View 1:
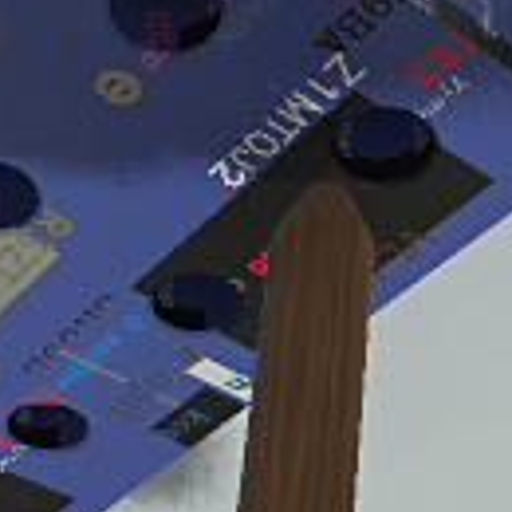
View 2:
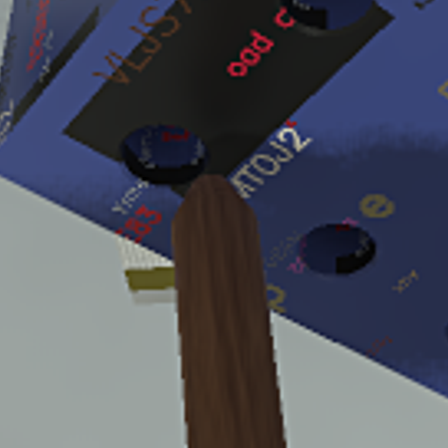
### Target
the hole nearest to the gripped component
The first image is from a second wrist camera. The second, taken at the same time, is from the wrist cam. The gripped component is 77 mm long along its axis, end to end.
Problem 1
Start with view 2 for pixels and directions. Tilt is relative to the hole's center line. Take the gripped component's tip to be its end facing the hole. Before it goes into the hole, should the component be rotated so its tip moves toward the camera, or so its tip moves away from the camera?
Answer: It should be rotated so its tip moves toward the camera.
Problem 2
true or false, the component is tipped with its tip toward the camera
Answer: false
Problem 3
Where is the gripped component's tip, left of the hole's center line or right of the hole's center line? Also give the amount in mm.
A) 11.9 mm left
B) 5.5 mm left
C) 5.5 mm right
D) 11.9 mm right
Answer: C
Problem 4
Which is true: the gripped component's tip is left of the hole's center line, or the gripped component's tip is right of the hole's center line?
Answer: Right
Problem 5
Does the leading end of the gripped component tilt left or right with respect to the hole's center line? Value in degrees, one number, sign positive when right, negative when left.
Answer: -6
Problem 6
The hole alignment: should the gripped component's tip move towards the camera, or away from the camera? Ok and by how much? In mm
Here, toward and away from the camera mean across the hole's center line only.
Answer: Away, 1.6 mm
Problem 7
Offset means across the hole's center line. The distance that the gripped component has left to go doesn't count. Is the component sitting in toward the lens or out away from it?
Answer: in
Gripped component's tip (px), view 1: [326, 199]
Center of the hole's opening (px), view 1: [384, 149]
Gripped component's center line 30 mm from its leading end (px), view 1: [300, 461]
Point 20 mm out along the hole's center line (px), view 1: [397, 309]
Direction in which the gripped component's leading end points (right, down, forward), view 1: [0.11, -0.84, 0.54]
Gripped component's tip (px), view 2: [210, 189]
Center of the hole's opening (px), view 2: [164, 159]
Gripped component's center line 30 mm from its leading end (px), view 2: [232, 402]
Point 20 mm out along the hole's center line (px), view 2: [153, 292]
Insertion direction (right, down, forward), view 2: [0.00, -0.83, 0.55]
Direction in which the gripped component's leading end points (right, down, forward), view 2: [-0.11, -0.82, 0.56]
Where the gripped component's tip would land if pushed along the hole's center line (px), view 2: [212, 153]
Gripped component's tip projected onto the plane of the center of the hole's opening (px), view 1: [324, 157]
